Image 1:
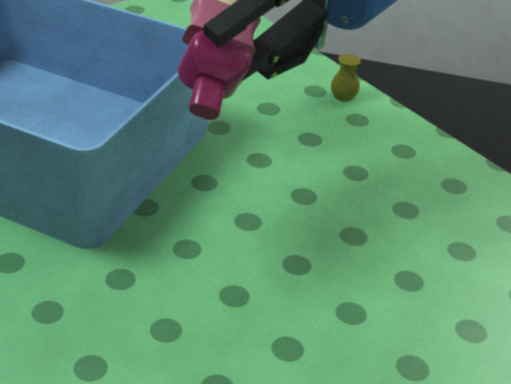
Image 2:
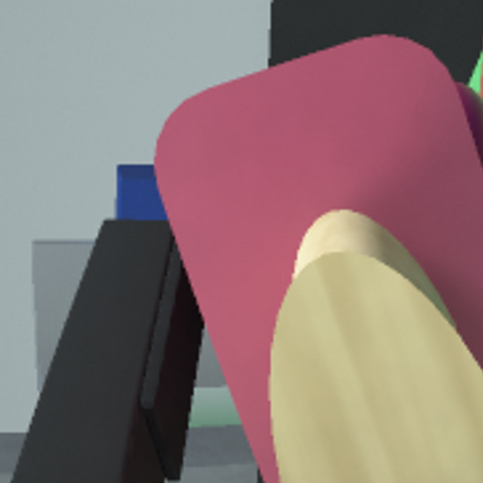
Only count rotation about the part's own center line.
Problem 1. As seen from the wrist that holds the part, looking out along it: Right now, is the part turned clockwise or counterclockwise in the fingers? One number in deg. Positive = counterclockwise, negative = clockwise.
18
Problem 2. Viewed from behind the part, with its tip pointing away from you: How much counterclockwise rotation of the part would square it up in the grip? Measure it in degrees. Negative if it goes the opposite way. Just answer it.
-18
